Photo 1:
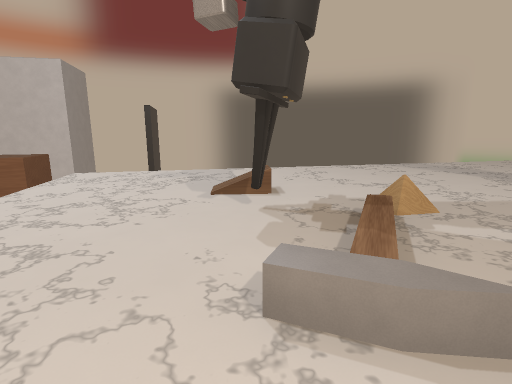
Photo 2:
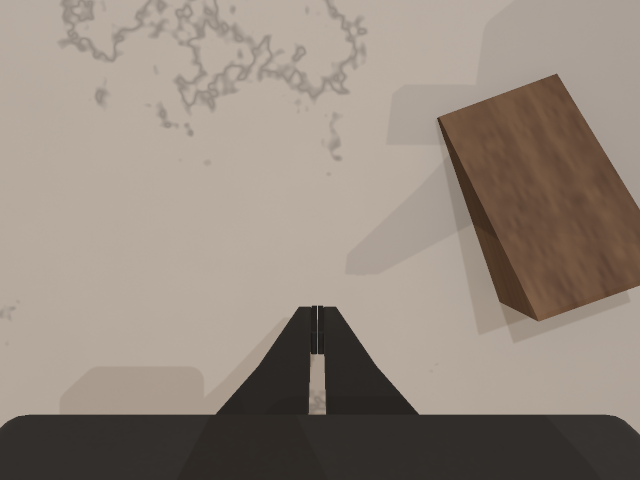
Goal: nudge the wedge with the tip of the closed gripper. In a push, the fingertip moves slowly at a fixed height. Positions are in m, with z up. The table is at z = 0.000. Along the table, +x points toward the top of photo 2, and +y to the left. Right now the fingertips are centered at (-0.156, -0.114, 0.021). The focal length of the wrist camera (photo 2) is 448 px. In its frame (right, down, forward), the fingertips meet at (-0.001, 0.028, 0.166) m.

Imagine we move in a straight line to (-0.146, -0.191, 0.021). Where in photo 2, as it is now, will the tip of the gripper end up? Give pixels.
(524, 285)

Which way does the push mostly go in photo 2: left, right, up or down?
right

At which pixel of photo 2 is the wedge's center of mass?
(548, 216)

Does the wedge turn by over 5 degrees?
Yes.

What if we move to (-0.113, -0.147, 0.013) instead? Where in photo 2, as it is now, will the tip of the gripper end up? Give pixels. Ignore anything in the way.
(402, 197)

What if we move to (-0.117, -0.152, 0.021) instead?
(422, 208)
